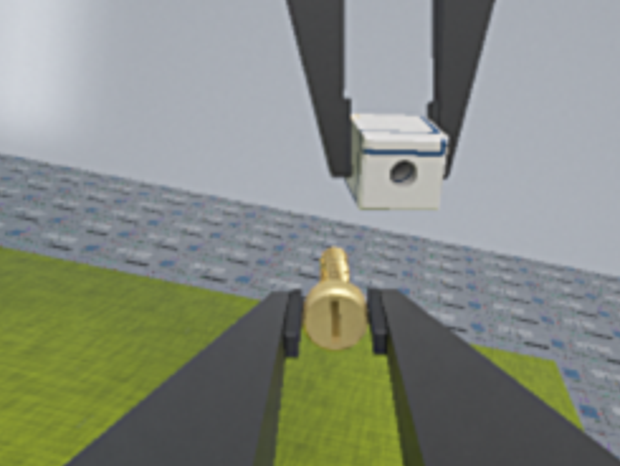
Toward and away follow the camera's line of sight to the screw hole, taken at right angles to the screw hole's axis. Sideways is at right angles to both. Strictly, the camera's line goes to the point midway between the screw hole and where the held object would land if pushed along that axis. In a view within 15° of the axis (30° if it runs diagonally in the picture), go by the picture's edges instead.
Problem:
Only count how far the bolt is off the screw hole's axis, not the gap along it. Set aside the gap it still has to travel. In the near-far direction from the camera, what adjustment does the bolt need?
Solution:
Move it nearer the camera.
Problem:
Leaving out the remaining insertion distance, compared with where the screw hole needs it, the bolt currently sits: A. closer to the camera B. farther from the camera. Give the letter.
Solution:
B
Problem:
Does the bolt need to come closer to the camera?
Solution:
Yes.
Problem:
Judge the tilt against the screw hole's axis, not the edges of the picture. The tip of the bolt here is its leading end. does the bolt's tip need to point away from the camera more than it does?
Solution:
no
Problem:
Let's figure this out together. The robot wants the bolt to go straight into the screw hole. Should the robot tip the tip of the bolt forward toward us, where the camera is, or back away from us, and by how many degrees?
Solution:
Forward toward us, 10 degrees.
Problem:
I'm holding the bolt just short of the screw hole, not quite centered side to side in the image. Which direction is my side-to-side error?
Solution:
Leftward.
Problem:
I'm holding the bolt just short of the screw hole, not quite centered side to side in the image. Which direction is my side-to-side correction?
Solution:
Rightward.
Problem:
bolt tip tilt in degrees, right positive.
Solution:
4
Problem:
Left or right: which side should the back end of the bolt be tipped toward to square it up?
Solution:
Right
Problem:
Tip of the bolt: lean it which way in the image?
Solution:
Left
